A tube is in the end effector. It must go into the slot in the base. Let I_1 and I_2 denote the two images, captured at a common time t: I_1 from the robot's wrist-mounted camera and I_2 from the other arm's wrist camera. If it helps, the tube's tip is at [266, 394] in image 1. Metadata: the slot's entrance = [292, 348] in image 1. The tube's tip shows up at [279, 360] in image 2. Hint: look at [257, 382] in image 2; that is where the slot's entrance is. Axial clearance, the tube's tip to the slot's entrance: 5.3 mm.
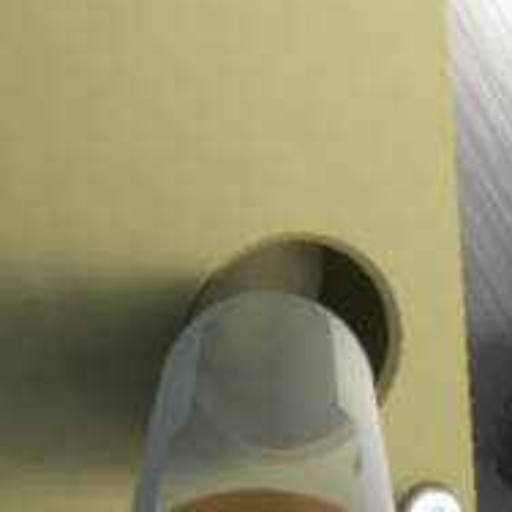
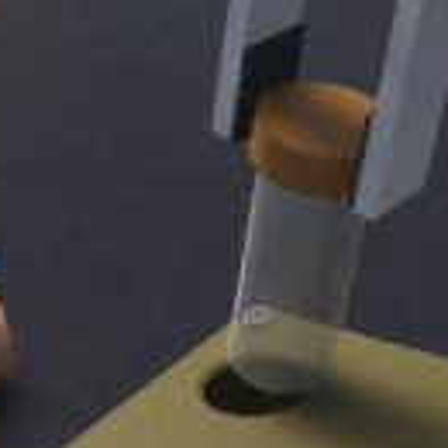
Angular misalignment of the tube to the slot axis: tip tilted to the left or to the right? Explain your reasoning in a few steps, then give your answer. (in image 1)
Tip at [266, 394]
20 mm back along its center line: [263, 486]
If it were straight, that would be at [326, 487]
The difference has a component of 60.4 px to the left
At about 11.53 px/mm, that's 60.4 / 11.53 = 5.2 mm
Its back end leans asin(5.2 / 20) = 15° that way, so its tip points to the right
Final answer: right
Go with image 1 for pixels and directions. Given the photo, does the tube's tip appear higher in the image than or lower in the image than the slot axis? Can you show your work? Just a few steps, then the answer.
Tip at [266, 394], slot at [292, 348]
Gap along the axis ≈ 5.3 mm
Pushed straight in, it lands at [253, 374]
Its miss has a component of 22.0 px toward the bottom of the picture
Scale that way ≈ 9.69 px/mm
Offset = 22.0 / 9.69 = 2.3 mm
Final answer: lower
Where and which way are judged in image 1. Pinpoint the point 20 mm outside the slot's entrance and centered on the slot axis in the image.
[353, 429]
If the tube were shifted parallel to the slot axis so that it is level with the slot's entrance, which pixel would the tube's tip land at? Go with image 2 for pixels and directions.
[281, 383]
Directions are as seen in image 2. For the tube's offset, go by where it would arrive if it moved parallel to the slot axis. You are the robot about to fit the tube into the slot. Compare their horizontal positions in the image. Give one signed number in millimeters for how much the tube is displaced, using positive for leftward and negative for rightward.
-4.6 mm
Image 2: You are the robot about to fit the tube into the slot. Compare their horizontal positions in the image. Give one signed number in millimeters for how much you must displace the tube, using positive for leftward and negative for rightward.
+4.6 mm
